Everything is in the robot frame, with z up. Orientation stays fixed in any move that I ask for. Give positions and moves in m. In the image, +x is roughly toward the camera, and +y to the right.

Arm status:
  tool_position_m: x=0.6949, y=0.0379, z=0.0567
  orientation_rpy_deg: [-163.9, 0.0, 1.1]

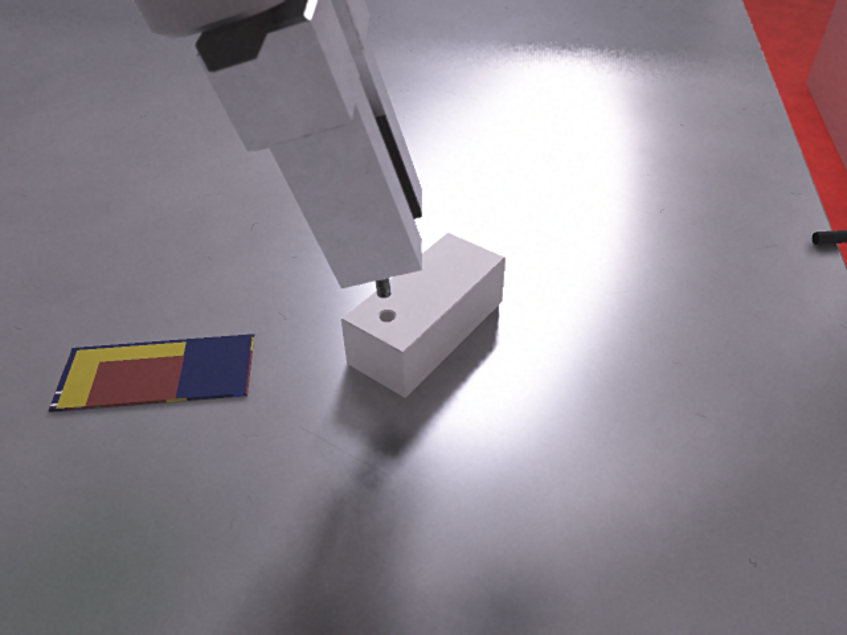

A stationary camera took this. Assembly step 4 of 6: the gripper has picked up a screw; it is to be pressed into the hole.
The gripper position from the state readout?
x=0.6949, y=0.0379, z=0.0567
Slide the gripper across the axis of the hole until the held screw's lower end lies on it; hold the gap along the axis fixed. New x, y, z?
x=0.6942, y=0.0382, z=0.0567
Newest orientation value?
[-163.9, 0.0, 1.1]
